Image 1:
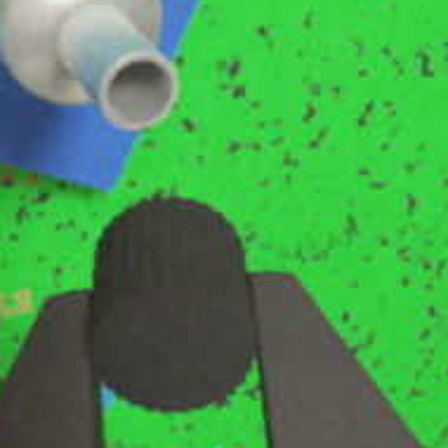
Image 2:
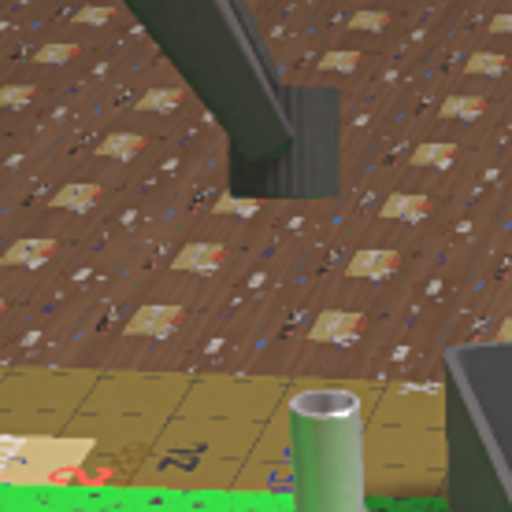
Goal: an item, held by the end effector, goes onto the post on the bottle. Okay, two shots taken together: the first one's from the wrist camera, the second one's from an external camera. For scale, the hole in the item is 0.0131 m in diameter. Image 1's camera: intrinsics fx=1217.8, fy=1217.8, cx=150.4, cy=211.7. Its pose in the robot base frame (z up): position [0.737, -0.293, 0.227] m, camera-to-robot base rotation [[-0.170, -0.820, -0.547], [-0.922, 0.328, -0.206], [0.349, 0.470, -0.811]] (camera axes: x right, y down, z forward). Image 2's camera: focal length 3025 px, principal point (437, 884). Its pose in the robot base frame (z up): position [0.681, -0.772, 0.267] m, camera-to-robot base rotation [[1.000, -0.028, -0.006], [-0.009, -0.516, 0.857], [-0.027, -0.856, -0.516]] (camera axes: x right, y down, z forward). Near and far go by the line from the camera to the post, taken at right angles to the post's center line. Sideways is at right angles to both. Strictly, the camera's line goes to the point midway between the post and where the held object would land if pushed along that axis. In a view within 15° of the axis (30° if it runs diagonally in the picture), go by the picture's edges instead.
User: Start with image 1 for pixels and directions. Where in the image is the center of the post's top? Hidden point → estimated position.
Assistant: (139, 92)
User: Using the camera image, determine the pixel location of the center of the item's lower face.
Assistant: (169, 259)
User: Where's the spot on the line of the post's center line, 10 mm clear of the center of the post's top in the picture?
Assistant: (167, 123)
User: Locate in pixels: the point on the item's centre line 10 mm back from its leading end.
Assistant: (172, 313)
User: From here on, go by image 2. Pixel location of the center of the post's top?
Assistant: (324, 402)
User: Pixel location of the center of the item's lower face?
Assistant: (284, 197)
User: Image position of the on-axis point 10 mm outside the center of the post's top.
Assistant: (321, 341)
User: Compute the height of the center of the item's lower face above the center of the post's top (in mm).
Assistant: 30.3
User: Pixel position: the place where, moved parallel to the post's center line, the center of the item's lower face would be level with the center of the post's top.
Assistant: (294, 383)
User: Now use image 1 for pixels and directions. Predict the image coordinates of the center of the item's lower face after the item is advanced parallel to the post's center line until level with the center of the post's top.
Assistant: (86, 144)
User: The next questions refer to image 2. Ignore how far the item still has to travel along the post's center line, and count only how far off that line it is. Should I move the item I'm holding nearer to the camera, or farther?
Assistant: I should move it nearer.
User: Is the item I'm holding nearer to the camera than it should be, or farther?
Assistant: It's farther than it should be.
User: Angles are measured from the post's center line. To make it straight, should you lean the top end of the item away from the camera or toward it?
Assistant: toward
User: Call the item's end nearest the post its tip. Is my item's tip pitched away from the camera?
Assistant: No.
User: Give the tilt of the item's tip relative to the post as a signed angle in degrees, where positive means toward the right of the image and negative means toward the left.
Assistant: -2°
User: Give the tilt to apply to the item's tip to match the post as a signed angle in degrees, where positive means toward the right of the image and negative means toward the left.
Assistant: +2°
